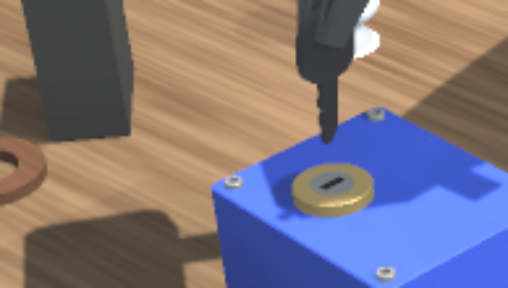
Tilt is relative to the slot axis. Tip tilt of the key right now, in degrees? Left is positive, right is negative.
+5°

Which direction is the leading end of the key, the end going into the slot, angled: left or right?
left
